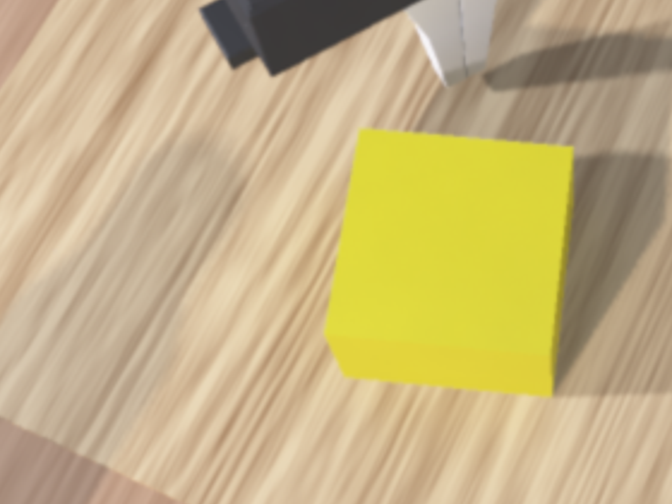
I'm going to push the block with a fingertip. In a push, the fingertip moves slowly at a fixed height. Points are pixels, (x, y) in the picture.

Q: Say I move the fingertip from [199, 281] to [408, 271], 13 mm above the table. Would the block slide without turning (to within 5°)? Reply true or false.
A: true
